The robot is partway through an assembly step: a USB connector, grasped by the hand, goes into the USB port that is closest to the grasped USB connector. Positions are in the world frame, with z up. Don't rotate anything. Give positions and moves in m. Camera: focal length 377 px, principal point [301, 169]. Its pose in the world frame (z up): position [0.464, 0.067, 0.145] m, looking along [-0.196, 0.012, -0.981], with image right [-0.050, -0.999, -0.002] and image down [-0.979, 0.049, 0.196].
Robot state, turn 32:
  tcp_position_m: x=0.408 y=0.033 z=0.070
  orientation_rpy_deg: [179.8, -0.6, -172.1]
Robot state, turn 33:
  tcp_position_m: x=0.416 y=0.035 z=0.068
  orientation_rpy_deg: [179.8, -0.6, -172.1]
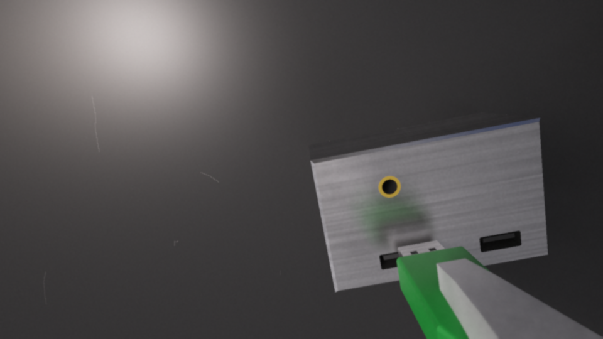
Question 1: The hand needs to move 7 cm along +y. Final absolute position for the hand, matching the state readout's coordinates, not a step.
x=0.416 y=0.105 z=0.068
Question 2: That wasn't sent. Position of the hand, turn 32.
x=0.408 y=0.033 z=0.070
